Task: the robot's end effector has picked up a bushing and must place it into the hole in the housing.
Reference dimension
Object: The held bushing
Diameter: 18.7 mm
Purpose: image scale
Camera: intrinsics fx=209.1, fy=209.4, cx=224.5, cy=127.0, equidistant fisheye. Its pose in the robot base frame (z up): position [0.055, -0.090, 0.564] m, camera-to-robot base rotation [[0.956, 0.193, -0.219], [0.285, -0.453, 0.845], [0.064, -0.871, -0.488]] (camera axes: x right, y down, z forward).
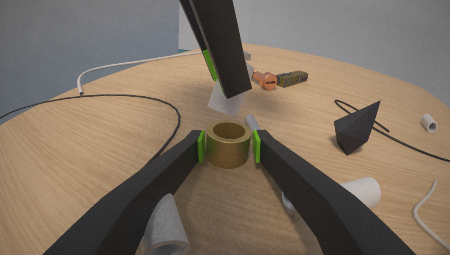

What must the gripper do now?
Swing the bushing's rear end 15° left and 20° towards the camera, pivoting on its tip. Move the bushing 4.9 mm right. Then slide it straight in.

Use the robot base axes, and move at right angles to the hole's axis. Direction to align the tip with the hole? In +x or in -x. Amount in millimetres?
4.8 mm +x

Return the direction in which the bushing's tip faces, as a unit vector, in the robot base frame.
[-0.17, -0.39, -0.90]

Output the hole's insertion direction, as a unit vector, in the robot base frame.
[0.00, 0.00, -1.00]

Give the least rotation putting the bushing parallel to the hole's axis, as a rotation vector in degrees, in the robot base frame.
[23, -10, 0]
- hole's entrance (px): [229, 130]
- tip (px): [222, 111]
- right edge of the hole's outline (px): [245, 131]
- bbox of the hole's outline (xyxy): [212, 122, 245, 139]
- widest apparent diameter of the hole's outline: 33 px
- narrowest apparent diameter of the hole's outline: 16 px
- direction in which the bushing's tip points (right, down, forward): [-0.33, 0.93, 0.15]
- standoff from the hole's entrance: 12.4 mm
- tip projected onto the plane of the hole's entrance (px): [221, 129]
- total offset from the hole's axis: 4.9 mm
